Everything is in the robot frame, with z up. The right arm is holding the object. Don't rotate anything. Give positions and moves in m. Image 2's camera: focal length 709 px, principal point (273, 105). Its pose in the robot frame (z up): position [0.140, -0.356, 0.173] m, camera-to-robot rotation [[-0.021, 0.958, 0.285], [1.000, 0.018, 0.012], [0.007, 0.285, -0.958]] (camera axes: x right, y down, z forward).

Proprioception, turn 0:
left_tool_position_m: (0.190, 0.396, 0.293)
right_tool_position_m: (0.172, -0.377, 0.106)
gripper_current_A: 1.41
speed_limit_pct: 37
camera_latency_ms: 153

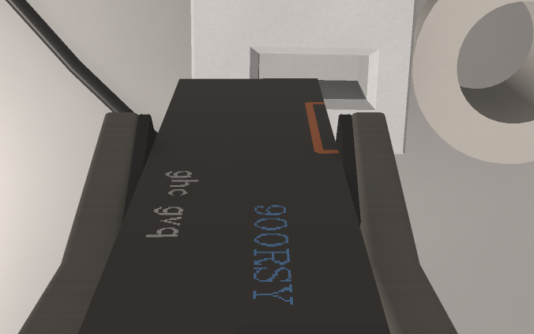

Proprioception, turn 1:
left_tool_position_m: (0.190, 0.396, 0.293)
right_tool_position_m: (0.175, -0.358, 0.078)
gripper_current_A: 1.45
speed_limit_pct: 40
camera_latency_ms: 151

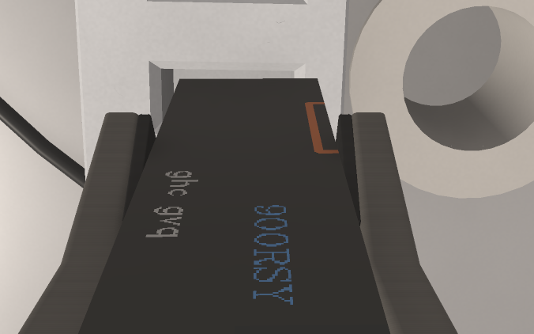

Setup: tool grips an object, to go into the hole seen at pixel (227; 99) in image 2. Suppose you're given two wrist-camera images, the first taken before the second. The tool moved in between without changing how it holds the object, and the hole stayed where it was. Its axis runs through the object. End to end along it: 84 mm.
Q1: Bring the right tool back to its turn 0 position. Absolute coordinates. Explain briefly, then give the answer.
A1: Now at (0.175, -0.358, 0.078)
Move by (-0.003, -0.019, 0.028)
x: 0.175 - 0.003 = 0.172
y: -0.358 - 0.019 = -0.377
z: 0.078 + 0.028 = 0.106
=> (0.172, -0.377, 0.106)
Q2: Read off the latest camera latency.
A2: 151 ms
